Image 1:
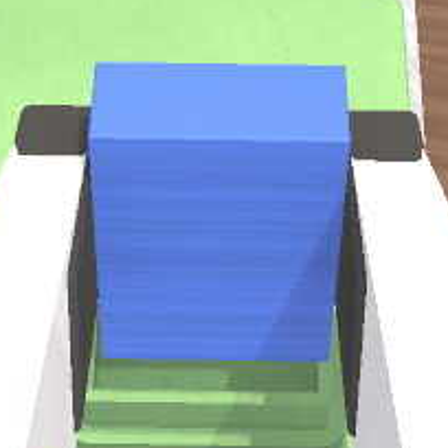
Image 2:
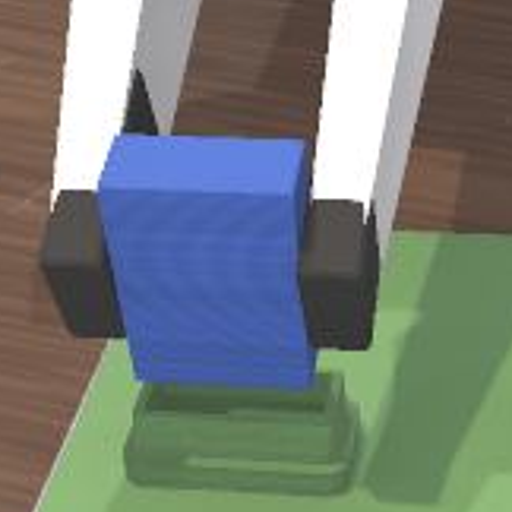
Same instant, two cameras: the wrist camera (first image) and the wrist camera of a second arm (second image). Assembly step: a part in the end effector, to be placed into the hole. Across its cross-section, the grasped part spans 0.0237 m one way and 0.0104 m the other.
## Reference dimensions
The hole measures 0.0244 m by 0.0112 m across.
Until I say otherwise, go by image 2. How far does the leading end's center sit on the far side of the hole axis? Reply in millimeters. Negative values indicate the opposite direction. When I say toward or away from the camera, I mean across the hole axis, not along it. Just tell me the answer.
0.3
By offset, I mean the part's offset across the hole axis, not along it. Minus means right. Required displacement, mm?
-1.0 mm
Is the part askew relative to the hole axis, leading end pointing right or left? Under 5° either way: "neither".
neither
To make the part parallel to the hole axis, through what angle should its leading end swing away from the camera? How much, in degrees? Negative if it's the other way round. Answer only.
-10.1
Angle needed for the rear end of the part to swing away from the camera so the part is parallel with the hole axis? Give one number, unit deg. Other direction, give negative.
10.1
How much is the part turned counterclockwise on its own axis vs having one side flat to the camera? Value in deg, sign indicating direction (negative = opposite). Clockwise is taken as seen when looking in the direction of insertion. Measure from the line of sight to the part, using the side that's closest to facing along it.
-15.4
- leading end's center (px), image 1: (216, 323)
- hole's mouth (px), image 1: (206, 345)
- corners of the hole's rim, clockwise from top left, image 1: (98, 300), (316, 303), (318, 392), (92, 389)
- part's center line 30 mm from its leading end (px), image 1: (219, 119)
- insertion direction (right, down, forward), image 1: [-0.01, 0.55, 0.84]
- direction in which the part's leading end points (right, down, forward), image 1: [-0.01, 0.69, 0.72]
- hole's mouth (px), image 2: (239, 391)
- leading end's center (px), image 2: (229, 359)
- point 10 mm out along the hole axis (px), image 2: (234, 329)
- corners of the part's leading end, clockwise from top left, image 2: (151, 328), (321, 336), (311, 391), (135, 382)
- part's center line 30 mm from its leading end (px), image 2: (203, 179)
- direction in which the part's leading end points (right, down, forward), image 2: [0.06, 0.65, 0.75]
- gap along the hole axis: 5.1 mm
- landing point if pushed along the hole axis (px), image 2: (232, 390)
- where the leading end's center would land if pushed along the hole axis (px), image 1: (216, 345)
